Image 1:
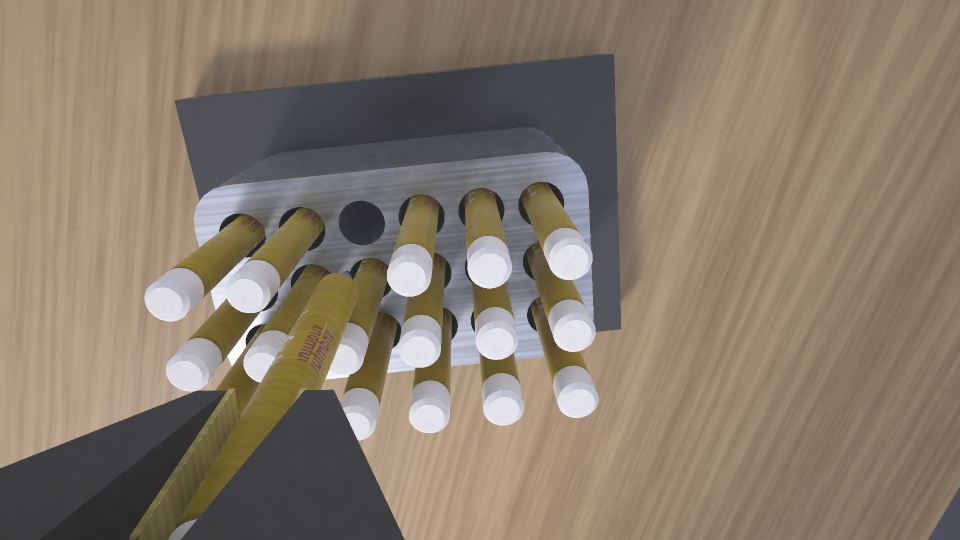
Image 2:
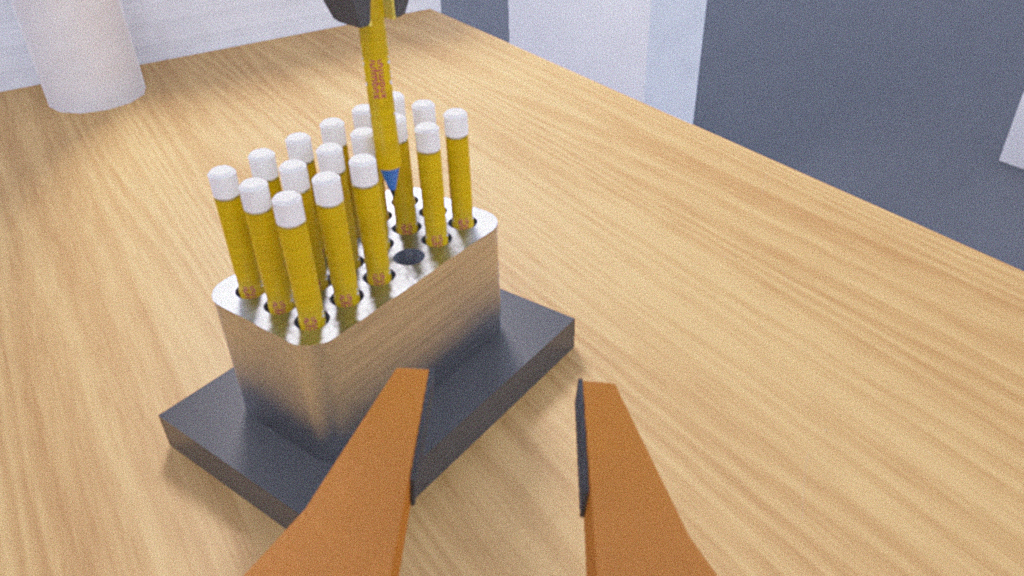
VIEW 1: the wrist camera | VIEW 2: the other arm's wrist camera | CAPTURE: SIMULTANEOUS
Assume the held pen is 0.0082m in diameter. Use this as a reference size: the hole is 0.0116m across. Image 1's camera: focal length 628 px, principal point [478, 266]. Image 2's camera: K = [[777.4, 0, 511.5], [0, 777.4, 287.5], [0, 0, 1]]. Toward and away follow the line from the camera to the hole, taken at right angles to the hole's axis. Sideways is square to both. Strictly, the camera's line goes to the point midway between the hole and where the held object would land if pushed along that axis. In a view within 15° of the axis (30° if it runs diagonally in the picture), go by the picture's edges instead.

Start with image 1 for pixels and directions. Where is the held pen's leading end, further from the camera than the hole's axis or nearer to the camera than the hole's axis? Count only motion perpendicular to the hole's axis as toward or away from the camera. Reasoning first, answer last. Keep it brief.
Image 1: leading end at [347, 272], hole at [361, 223]
Image 2: leading end at [393, 196], hole at [409, 256]
Let g be the gap along the axis, d the offset away from image 1's camera, and s the offset to the right in image 1
s ≈ 2.3 mm
In image 1 it looks 10.9 mm out along the axis: 0.3 g + 0.95 d - 0.02 s = 10.9
In image 2 it looks 21.2 mm out along the axis: 0.85 g + 0.52 d - 0.08 s = 21.2
Solving: g = 22.4 mm, d = 4.4 mm
Final answer: further

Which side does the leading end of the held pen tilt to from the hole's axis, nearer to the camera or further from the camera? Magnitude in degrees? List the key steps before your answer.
Leading end at [347, 272]
50 mm back along its center line: [290, 389]
If it were straight, that would be at [290, 389]
The difference has a component of 0.0 px further from the camera
At about 6.09 px/mm, that's 0.0 / 6.09 = 0.0 mm
Its tail end leans asin(0.0 / 50) = 0° that way
Final answer: 0 deg
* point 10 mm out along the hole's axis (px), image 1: [355, 234]
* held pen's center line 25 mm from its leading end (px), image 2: [384, 127]
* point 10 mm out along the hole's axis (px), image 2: [406, 232]
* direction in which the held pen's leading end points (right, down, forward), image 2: [0.03, 0.82, 0.57]
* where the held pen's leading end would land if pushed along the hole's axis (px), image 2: [400, 251]
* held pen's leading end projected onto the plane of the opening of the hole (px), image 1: [362, 242]

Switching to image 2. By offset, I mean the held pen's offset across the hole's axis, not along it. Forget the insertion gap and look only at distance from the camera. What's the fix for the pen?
Move it toward the camera.

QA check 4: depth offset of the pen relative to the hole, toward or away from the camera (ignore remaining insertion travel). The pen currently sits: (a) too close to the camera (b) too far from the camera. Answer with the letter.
b
